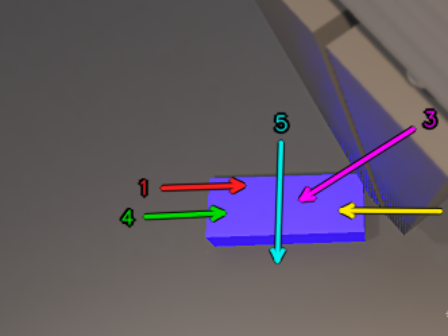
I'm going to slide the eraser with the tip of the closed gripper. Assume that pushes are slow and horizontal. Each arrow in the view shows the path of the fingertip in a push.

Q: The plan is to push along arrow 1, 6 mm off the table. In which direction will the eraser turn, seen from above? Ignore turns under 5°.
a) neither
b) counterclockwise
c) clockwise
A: c

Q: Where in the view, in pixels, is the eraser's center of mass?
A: (288, 210)

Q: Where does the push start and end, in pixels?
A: From (162, 188) to (242, 185)
